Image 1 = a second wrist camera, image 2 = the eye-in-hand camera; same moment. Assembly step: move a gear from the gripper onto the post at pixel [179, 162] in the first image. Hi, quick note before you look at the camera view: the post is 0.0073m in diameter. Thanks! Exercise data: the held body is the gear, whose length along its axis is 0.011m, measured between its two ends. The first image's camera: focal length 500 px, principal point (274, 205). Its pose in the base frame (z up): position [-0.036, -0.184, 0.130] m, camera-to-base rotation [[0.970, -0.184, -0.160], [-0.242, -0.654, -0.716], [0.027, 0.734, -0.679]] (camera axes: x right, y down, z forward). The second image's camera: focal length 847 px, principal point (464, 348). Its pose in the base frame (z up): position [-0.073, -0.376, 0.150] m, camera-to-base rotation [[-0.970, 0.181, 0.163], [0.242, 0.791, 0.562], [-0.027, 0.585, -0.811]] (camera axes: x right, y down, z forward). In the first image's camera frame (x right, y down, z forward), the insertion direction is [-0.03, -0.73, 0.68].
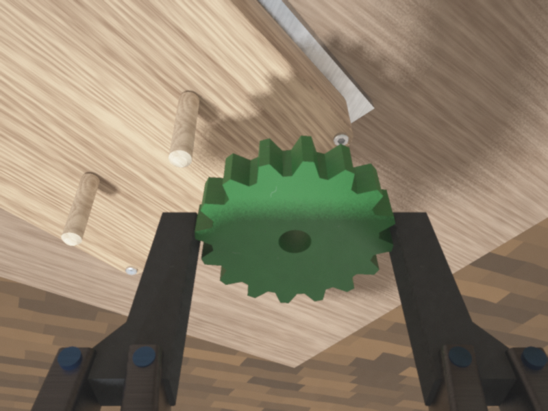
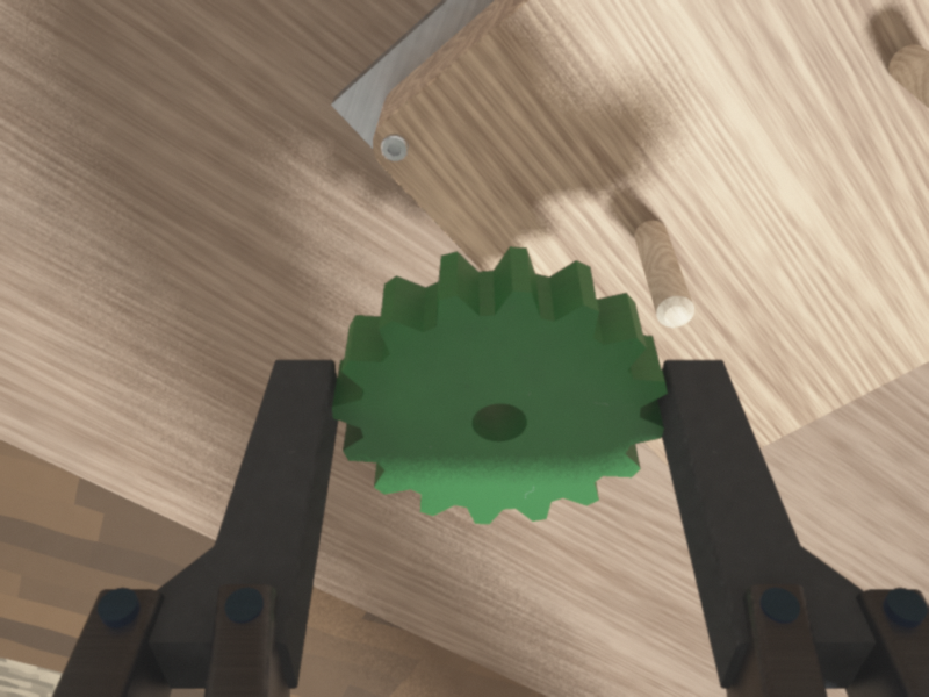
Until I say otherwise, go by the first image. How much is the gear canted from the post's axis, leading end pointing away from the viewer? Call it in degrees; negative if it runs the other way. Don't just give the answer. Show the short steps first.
Leading end at (293, 214)
10 mm back along its center line: (294, 239)
If it were straight, that would be at (295, 241)
The difference has a component of 2.3 px toward the viewer
At about 2.34 px/mm, that's 2.3 / 2.34 = 1.0 mm
Its rear end leans asin(1.0 / 10) = 6° that way, so its leading end points away from the viewer
So: 6

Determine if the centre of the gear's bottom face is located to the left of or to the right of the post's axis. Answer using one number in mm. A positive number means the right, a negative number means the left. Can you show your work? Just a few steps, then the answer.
Leading end at (293, 214), post at (179, 162)
Gap along the axis ≈ 21.7 mm
Pushed straight on, it lands at (290, 163)
Its miss has a component of 110.1 px to the right
Scale that way ≈ 3.19 px/mm
Offset = 110.1 / 3.19 = 34.5 mm
So: 34.5
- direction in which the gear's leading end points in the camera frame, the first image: [0.00, -0.66, 0.75]
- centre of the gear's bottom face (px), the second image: (497, 376)
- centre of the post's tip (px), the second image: (676, 315)
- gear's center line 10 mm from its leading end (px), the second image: (499, 418)
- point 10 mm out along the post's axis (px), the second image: (686, 346)
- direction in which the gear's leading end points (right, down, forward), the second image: [0.00, -0.66, 0.75]
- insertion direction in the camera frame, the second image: [0.03, -0.58, 0.81]
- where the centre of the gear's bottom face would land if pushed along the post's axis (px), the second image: (497, 307)
